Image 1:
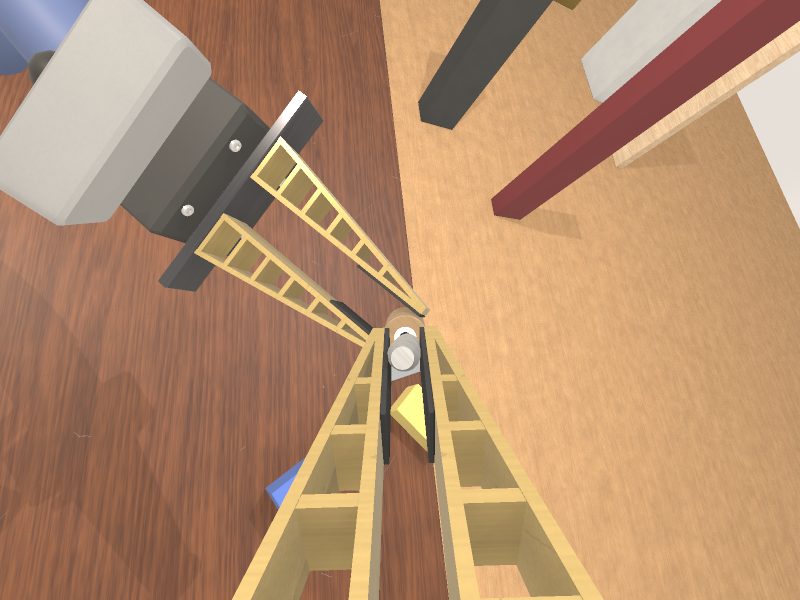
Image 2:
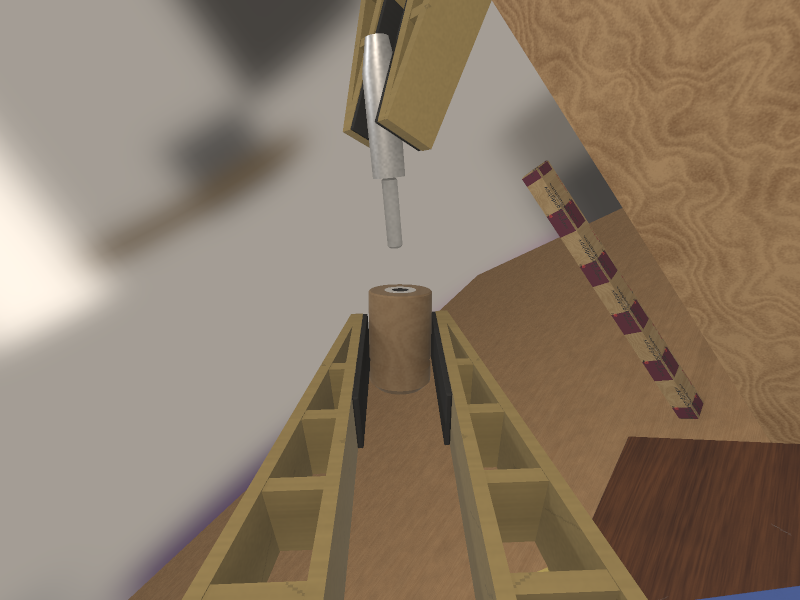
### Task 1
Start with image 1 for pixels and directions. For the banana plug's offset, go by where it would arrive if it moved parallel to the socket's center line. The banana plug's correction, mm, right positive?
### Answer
-1 mm

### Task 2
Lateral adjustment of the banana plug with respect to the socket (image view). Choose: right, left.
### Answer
Left

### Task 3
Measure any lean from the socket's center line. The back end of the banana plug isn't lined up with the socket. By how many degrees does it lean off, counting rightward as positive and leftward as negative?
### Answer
-2.3°

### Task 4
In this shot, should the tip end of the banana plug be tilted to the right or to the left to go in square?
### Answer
It should be tilted to the left.

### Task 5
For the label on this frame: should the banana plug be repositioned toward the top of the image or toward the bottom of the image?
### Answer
Bottom

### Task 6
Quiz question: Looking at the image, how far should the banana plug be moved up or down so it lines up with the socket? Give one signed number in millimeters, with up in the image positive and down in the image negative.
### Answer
-1 mm

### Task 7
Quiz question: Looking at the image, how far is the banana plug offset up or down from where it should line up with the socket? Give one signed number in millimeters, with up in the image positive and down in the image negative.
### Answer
+1 mm

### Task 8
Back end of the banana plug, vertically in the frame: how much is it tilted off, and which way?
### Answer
8.3°, up

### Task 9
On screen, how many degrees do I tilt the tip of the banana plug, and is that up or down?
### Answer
8.3°, up
